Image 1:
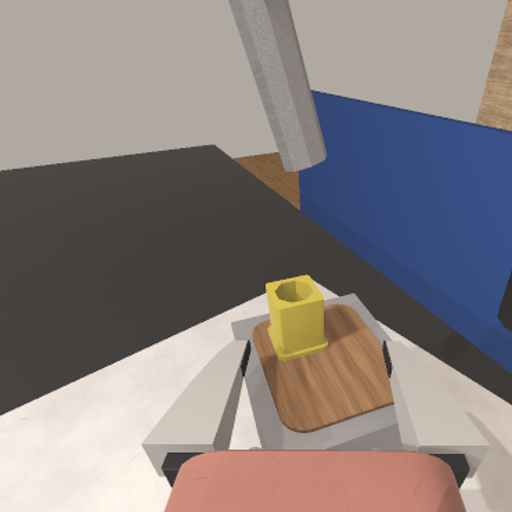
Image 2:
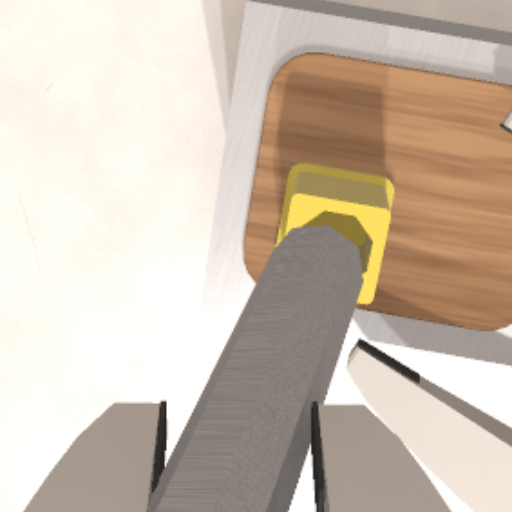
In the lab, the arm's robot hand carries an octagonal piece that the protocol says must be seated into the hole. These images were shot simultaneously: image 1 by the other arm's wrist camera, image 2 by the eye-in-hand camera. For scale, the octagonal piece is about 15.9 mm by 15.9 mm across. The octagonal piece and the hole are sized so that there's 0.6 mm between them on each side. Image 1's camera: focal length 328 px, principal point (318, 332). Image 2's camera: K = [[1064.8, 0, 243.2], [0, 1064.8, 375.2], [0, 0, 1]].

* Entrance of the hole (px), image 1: (293, 291)
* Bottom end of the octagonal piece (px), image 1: (306, 163)
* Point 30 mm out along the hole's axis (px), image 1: (289, 230)
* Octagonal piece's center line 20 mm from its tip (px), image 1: (288, 101)
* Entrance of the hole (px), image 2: (332, 249)
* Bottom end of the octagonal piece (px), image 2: (317, 267)
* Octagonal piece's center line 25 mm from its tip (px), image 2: (287, 340)
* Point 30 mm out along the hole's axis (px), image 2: (331, 286)
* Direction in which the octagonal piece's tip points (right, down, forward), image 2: [0.24, -0.54, 0.80]
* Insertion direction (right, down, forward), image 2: [0.09, -0.35, 0.93]
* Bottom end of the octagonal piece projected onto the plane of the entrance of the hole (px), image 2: (322, 205)
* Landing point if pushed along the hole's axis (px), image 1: (309, 282)
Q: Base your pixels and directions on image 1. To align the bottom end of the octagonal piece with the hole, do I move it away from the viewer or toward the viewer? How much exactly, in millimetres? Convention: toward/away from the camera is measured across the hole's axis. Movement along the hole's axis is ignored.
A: 7 mm toward
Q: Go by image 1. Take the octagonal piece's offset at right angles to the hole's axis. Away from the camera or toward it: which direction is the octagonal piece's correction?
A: Toward the camera.
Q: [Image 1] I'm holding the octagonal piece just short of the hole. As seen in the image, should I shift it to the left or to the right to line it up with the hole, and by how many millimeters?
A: To the left, 8 mm
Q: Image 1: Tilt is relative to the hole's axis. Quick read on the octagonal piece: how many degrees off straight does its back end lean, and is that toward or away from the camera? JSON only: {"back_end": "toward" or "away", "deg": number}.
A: {"back_end": "away", "deg": 3}
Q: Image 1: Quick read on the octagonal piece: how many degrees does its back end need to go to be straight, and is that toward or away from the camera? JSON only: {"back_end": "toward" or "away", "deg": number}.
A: {"back_end": "toward", "deg": 3}
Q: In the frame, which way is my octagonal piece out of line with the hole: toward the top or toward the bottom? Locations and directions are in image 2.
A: top
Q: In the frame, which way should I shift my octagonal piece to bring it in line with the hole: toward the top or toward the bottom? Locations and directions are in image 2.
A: bottom
